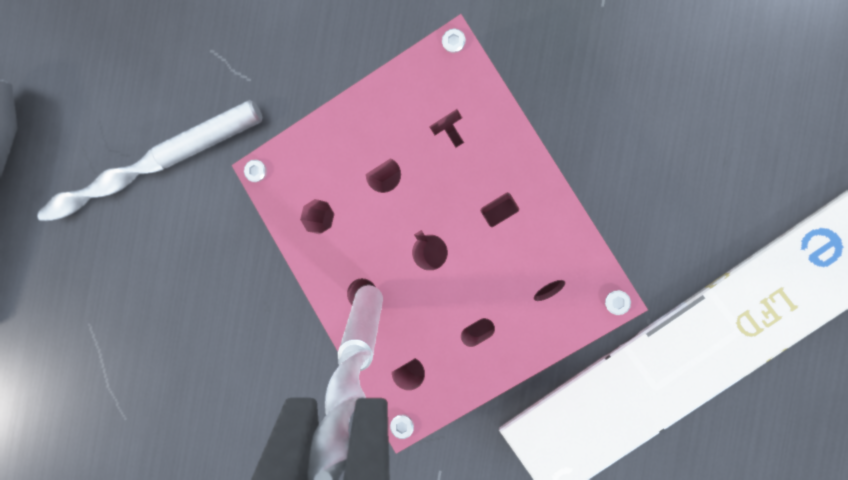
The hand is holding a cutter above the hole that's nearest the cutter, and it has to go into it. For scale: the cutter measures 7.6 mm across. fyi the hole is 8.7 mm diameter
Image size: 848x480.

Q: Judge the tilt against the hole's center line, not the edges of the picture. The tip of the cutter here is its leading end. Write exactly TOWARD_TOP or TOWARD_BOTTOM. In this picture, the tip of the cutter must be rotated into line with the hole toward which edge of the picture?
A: TOWARD_BOTTOM
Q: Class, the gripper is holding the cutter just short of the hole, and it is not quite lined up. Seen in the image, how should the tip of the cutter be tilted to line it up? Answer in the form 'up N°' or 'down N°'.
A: down 17°
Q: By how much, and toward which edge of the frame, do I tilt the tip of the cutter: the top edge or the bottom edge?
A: 17° toward the bottom edge
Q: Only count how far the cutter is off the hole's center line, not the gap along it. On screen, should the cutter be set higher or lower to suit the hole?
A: higher
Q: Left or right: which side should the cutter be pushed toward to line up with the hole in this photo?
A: left
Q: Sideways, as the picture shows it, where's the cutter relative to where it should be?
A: Too far right
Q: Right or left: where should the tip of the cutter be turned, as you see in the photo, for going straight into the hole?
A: right
